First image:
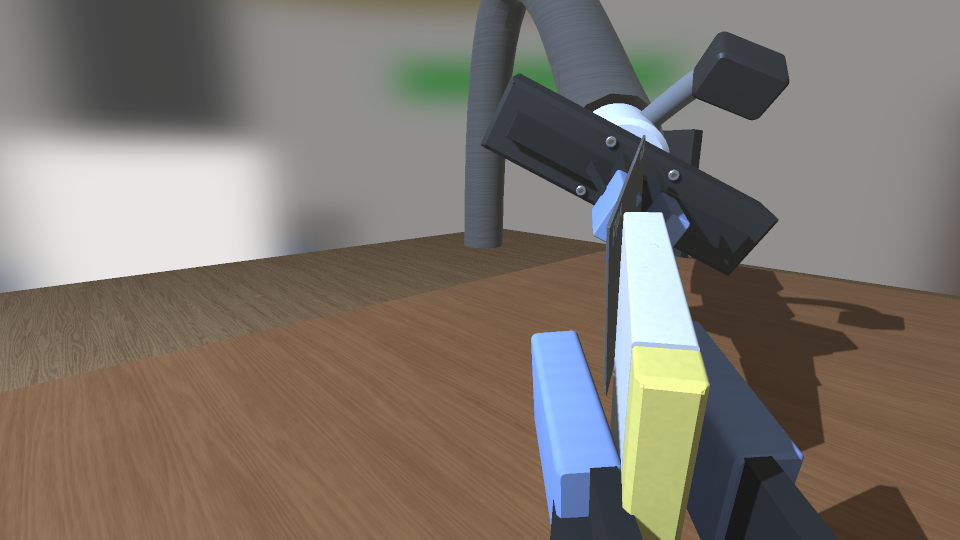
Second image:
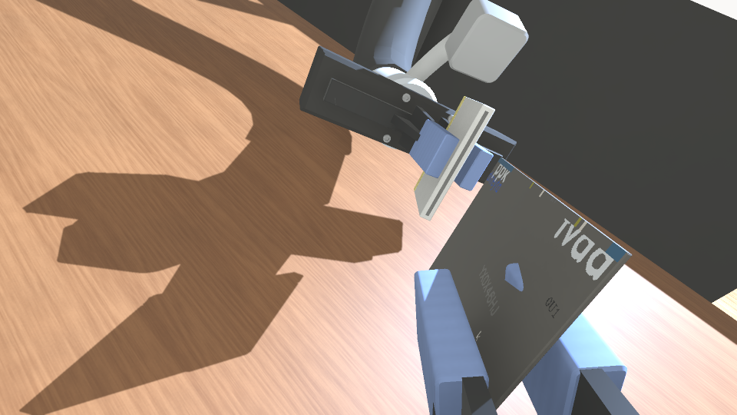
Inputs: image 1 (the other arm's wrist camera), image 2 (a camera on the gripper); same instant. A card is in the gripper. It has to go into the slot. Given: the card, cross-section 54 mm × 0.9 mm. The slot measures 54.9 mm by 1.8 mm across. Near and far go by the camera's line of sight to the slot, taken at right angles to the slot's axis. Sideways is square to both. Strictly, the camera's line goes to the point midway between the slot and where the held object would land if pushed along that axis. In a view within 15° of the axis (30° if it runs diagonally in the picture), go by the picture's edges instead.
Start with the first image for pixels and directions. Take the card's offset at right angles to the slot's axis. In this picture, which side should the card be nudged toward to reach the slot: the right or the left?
It should be nudged toward the right.

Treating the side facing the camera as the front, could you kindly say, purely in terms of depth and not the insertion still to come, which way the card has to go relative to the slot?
Toward the front

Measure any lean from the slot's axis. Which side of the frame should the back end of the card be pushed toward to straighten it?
Left

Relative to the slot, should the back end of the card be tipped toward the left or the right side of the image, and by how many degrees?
Toward the left side, 9 degrees

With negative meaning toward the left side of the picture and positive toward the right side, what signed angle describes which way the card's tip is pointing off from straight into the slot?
-9°

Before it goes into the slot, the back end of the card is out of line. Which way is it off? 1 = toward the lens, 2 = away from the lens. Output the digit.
1

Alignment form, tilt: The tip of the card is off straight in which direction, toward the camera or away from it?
The tip is off straight by 2° away from the camera.

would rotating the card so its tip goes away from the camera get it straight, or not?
no
